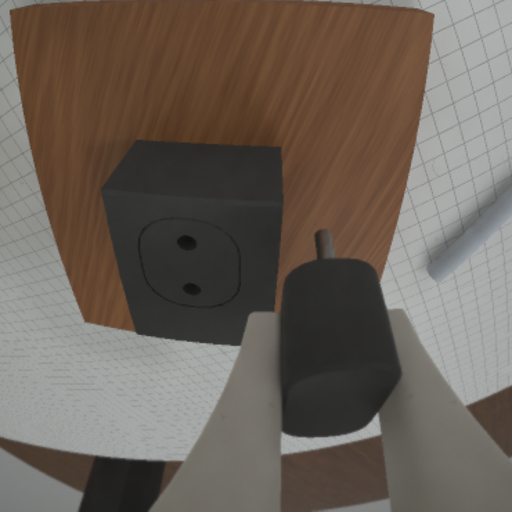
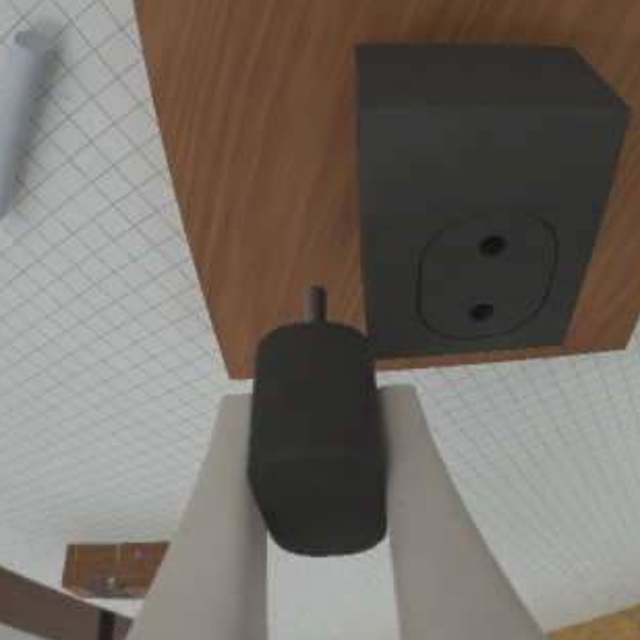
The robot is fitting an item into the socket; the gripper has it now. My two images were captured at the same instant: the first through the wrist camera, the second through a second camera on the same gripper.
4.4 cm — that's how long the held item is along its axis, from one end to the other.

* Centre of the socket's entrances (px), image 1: (189, 267)
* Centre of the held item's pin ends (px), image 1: (318, 259)
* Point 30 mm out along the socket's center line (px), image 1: (167, 352)
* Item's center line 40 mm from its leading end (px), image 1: (332, 395)
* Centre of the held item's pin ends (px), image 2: (319, 326)
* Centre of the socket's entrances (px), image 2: (487, 281)
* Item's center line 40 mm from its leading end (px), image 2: (322, 495)
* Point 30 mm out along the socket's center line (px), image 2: (522, 398)
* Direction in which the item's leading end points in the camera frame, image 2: [-0.10, -0.66, 0.75]
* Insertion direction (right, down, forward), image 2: [-0.10, -0.69, 0.72]
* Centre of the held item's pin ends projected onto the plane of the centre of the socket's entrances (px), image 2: (319, 317)
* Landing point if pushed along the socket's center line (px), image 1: (317, 253)
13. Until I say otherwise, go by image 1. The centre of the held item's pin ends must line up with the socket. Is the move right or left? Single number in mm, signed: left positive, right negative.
35.2
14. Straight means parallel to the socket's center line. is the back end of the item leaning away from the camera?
yes
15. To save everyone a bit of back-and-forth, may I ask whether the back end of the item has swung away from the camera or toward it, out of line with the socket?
Away
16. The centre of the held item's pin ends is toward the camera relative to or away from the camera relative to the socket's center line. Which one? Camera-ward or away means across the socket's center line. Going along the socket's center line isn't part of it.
Toward
